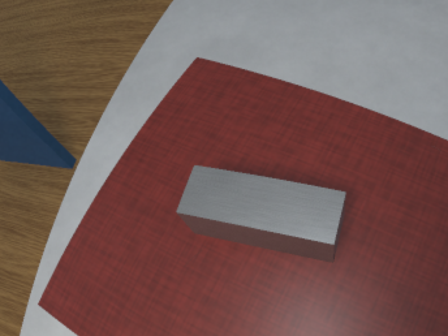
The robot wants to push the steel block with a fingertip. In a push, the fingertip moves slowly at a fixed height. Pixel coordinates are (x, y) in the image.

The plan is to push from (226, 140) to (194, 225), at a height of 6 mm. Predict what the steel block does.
It slides, and turns counterclockwise by about 45° (seen from above).
